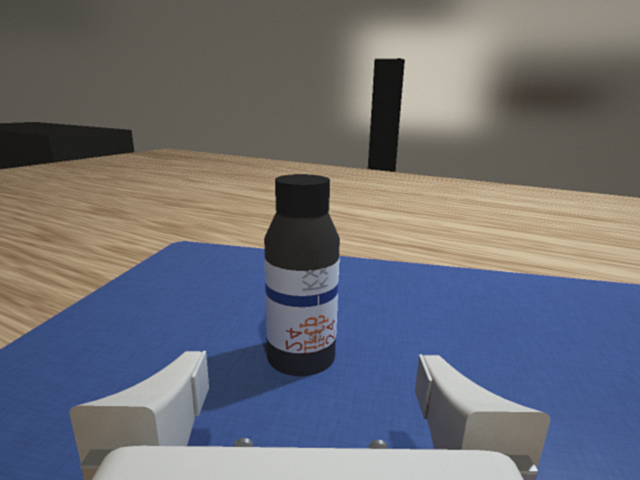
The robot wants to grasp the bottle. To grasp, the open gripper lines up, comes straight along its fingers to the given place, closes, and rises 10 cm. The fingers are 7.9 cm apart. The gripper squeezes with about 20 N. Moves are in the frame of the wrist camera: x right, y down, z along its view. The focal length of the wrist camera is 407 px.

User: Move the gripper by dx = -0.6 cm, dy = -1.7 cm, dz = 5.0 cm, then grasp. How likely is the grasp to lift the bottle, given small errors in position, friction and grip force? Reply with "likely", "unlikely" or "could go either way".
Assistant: unlikely

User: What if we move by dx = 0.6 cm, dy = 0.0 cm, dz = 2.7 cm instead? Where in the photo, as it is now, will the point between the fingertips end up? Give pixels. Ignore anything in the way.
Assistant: (327, 351)

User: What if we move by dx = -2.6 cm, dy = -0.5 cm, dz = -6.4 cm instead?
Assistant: (187, 443)
